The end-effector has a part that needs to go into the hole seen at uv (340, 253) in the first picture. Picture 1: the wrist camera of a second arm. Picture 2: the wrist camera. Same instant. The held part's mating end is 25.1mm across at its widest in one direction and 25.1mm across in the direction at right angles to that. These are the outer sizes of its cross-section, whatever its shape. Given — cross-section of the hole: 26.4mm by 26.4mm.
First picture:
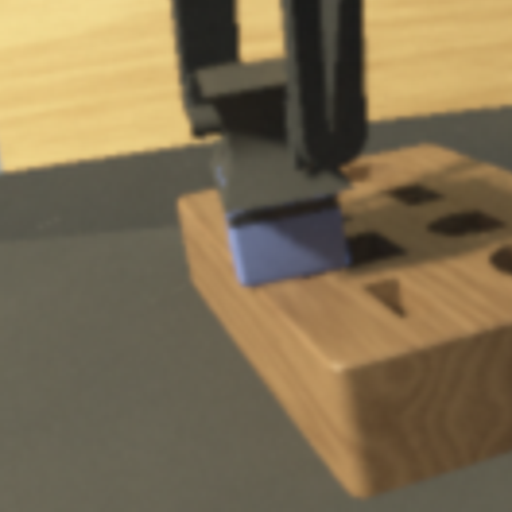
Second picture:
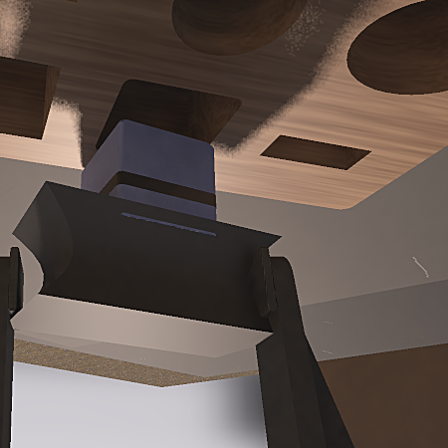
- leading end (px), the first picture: x=289, y=264
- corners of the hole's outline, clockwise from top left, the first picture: x=273, y=253, x=374, y=229, x=412, y=253, x=303, y=280
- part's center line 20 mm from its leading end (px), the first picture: x=275, y=180
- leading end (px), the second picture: x=144, y=157
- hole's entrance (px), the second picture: x=163, y=127
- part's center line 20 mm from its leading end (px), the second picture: x=143, y=229
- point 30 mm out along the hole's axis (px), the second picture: x=164, y=246
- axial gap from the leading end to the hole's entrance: 0 mm
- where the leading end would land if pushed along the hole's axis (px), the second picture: x=144, y=157
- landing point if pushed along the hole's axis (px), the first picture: x=289, y=265
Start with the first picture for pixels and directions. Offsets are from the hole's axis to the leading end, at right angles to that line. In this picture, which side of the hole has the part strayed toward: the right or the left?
It has strayed toward the left.
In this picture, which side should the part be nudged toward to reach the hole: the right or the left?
It should be nudged toward the right.
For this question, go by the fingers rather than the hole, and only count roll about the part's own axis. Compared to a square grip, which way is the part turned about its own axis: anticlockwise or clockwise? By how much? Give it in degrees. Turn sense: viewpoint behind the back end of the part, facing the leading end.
20° clockwise
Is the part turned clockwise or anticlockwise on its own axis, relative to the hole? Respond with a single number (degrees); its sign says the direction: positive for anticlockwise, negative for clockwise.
-8
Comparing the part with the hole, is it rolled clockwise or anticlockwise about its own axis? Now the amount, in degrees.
8° clockwise
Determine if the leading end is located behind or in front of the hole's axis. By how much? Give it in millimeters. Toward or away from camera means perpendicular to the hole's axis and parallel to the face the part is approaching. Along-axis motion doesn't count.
3 mm in front
